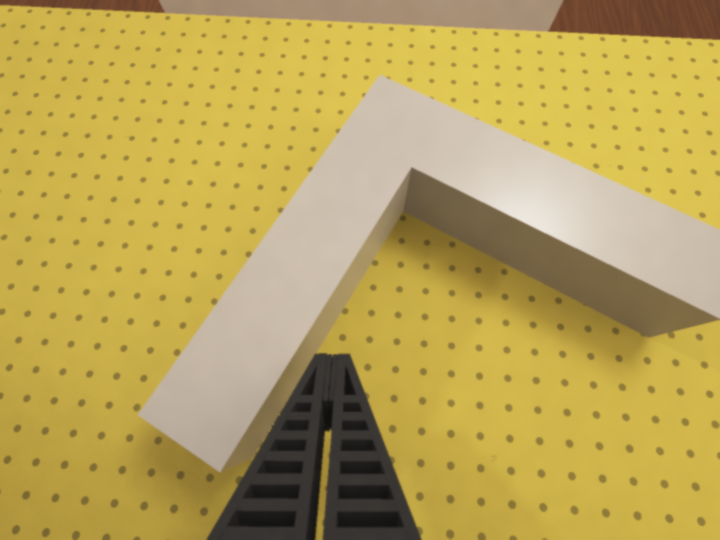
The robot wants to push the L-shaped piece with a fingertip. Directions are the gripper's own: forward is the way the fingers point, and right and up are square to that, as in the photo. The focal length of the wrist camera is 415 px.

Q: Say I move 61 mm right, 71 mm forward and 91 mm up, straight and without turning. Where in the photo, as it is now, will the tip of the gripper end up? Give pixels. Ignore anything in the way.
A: (513, 24)

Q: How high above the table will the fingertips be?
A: 55 mm

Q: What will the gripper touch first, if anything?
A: Nothing

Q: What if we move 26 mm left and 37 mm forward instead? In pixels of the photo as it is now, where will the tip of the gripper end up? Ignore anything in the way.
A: (273, 299)

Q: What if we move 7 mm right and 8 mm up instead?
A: (354, 349)

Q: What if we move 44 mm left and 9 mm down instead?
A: (200, 389)

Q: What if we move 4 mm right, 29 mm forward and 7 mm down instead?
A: (349, 327)
